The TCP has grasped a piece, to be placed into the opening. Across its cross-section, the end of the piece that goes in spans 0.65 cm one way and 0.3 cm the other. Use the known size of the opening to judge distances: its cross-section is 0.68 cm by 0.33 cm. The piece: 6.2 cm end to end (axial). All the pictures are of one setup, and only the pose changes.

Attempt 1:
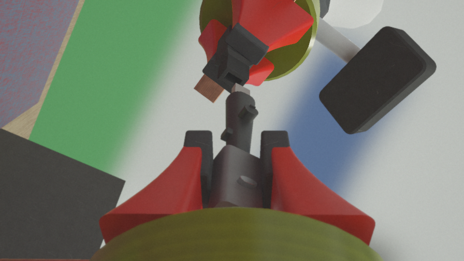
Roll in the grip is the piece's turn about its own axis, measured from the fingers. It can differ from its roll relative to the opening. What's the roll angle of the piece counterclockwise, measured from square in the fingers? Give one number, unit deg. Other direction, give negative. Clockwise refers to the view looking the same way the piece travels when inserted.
-31

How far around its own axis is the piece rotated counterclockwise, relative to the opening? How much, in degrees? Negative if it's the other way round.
3

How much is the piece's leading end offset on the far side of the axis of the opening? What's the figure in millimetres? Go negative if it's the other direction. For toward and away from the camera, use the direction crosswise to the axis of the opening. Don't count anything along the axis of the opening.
-2.6

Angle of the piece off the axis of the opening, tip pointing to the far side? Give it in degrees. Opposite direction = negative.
0

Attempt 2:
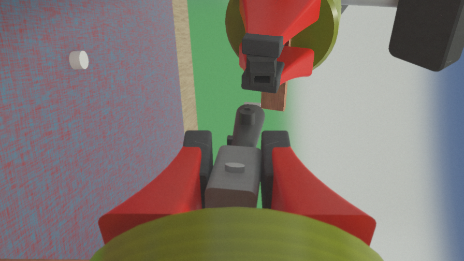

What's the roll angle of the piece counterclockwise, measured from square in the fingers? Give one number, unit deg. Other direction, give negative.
-1

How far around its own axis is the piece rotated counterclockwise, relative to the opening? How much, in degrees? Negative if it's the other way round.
0

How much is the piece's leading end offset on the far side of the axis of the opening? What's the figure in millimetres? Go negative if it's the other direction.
-0.3

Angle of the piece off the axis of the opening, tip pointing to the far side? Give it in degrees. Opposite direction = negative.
7

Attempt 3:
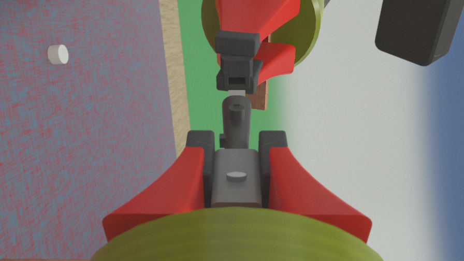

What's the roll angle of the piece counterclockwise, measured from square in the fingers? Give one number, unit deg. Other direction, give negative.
0

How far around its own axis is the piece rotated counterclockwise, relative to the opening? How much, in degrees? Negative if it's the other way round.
0

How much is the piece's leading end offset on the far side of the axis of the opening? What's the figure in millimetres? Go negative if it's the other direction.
0.0

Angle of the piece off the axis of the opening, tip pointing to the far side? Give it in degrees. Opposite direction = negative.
0

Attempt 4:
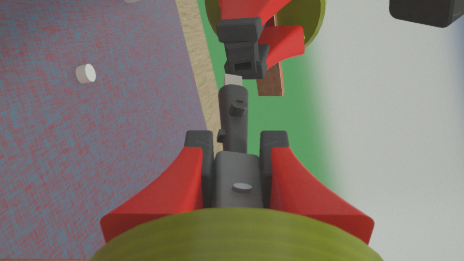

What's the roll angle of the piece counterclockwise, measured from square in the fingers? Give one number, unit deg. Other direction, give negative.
-13

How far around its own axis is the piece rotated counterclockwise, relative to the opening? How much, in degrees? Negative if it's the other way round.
-22

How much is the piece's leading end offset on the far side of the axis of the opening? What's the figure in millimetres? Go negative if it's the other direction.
-2.4

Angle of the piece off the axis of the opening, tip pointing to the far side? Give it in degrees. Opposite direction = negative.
-11

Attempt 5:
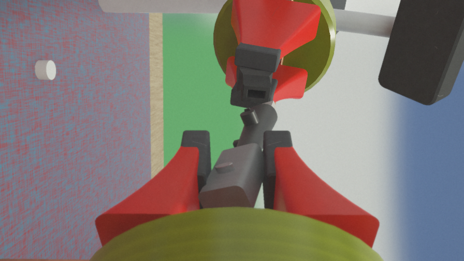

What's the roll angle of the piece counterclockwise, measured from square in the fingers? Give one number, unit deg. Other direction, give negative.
23

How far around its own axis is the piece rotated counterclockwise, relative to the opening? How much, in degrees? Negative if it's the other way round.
29

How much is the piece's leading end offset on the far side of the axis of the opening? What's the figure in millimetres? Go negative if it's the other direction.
4.8

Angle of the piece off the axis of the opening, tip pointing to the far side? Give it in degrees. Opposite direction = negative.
4
